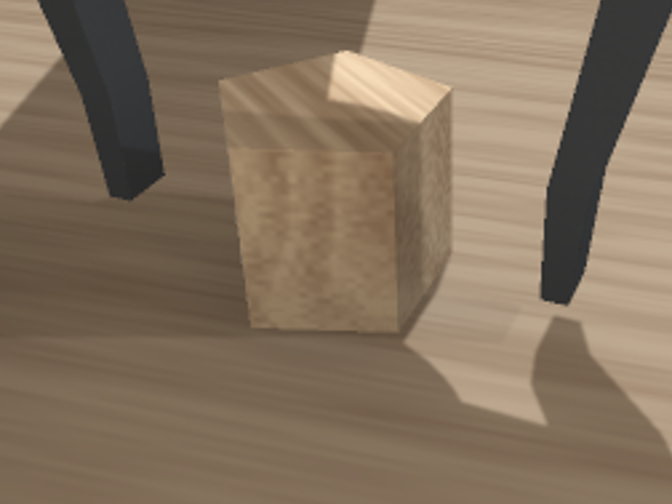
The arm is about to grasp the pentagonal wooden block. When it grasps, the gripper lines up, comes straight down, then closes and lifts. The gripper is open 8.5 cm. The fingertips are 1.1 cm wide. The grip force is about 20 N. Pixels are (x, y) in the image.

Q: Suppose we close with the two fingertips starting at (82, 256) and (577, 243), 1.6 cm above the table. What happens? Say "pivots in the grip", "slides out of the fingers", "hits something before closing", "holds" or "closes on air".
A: holds
